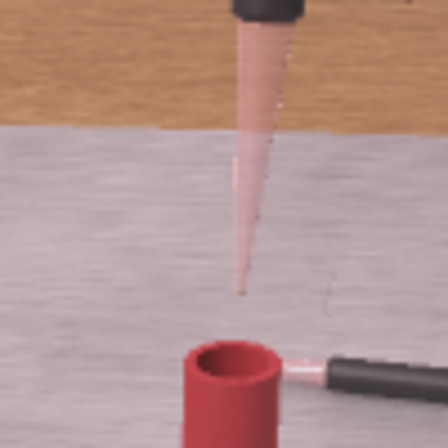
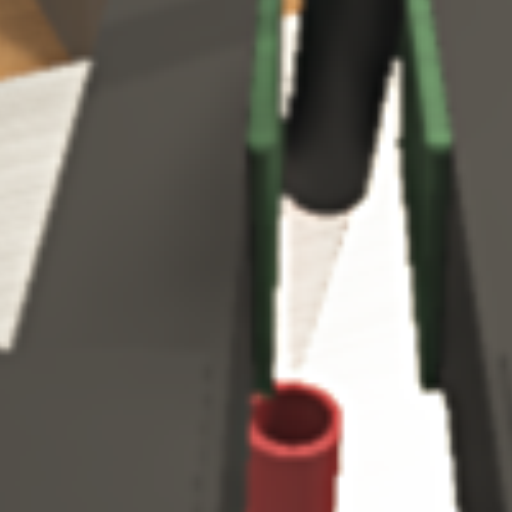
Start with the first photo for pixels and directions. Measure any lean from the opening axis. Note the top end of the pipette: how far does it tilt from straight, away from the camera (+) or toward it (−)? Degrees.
13°
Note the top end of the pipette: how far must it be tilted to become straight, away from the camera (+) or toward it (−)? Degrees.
-13°
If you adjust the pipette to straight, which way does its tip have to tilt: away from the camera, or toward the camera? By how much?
Away from the camera, 13 degrees
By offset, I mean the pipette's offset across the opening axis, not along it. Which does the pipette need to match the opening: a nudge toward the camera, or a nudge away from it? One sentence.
It needs a nudge toward the camera.
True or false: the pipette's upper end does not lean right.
false
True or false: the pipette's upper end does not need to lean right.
true
